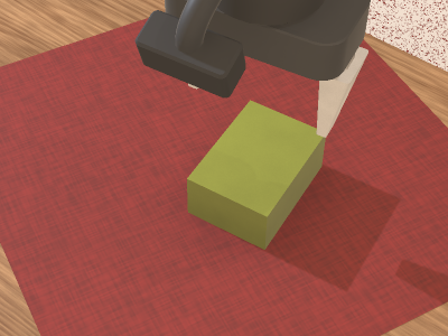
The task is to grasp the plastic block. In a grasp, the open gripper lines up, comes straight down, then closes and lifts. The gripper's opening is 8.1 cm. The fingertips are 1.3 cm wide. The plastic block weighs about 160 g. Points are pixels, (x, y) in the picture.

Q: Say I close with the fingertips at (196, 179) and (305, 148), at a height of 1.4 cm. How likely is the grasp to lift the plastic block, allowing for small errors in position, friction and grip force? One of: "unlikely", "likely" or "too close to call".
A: unlikely
